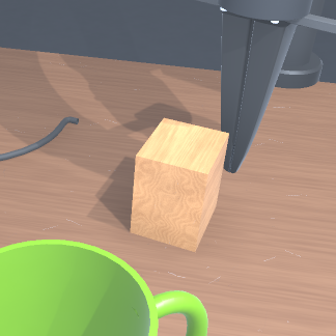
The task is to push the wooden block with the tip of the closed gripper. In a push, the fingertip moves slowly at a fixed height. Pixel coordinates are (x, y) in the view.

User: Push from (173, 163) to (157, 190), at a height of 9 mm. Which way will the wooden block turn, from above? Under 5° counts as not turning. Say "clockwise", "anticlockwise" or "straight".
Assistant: anticlockwise
